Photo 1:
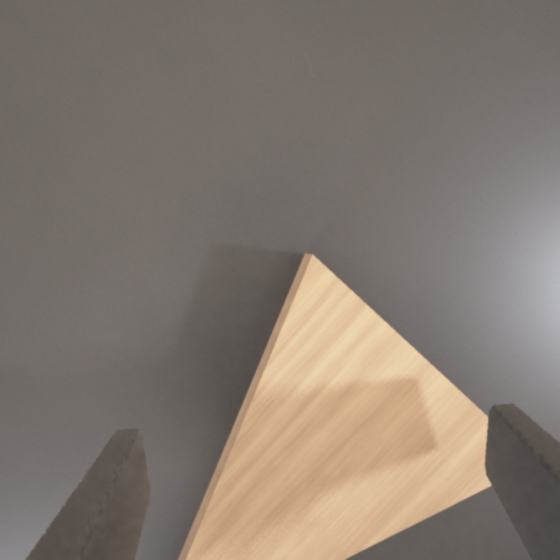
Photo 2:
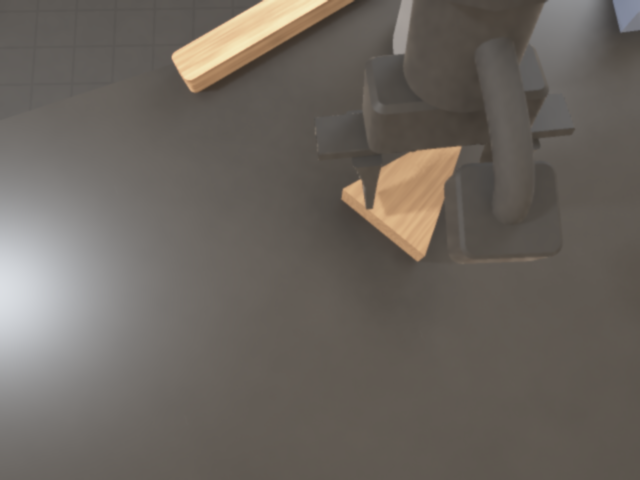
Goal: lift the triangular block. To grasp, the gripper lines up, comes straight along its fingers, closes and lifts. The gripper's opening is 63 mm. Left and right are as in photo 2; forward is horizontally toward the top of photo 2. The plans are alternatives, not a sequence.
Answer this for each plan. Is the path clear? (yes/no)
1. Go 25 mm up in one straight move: yes
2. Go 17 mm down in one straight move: no
